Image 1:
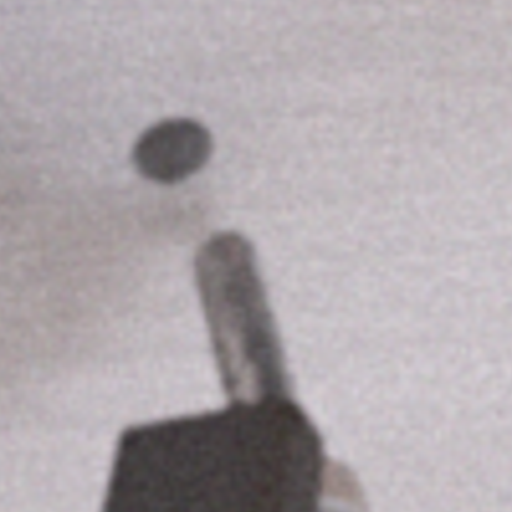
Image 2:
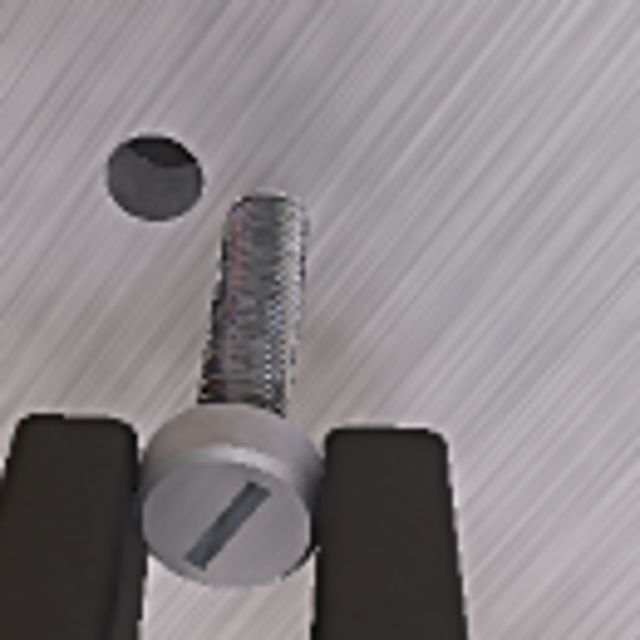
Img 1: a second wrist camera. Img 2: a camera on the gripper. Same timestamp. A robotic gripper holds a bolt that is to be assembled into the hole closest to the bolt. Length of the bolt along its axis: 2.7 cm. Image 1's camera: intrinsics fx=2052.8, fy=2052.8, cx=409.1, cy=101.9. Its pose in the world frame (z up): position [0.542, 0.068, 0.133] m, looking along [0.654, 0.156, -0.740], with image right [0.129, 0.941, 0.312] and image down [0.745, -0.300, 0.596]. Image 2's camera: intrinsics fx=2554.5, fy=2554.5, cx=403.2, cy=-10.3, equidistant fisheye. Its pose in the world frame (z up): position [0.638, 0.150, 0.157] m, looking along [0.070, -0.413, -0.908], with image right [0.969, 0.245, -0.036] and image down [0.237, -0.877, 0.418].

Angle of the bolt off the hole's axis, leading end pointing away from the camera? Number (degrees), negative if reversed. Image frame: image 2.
-4
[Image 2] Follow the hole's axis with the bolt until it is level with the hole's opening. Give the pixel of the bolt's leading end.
(274, 188)
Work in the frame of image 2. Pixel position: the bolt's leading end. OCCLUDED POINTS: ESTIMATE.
(268, 222)
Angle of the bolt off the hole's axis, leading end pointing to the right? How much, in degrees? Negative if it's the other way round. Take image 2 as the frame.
-1
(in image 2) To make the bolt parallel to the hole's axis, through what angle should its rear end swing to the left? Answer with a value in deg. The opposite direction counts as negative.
1
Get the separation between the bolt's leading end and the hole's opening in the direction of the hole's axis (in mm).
4 mm
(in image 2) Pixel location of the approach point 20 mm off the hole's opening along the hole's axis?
(108, 359)
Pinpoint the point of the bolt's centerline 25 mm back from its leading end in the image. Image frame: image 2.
(230, 498)
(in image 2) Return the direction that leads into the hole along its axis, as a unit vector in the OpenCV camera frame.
[0.04, -0.42, 0.91]
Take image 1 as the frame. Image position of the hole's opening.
(172, 150)
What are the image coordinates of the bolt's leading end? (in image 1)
(223, 253)
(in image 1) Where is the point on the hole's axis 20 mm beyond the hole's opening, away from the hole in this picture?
(244, 344)
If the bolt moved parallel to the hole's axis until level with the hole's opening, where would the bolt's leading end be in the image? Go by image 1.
(209, 216)
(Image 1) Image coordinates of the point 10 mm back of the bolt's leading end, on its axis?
(250, 354)
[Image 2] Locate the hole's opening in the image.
(154, 178)
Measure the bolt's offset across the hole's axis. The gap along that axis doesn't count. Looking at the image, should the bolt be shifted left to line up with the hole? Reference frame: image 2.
Yes
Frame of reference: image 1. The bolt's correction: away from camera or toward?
Toward the camera.
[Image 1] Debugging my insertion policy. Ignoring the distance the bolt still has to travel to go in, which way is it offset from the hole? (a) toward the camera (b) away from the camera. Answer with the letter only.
b
